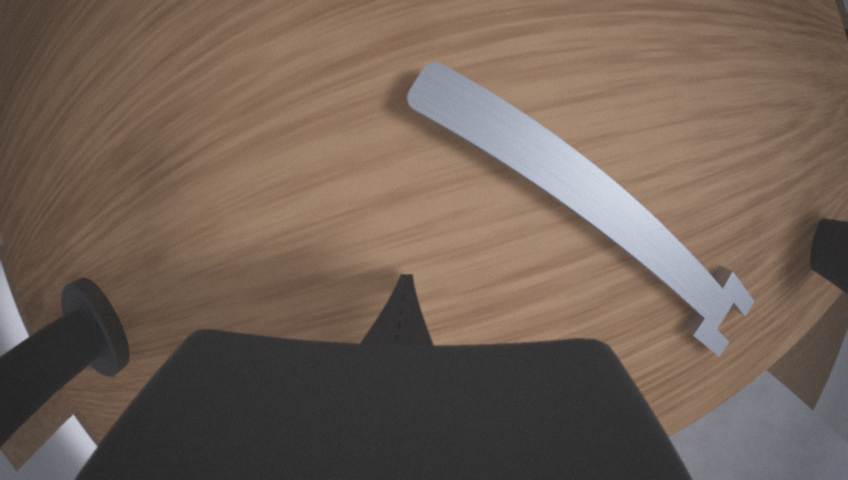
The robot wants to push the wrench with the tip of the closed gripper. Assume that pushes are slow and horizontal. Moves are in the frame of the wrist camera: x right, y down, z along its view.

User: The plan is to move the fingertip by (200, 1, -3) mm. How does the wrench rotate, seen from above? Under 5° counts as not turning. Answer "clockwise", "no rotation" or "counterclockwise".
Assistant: counterclockwise

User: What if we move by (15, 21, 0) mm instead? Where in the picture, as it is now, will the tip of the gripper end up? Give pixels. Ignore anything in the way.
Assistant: (438, 326)
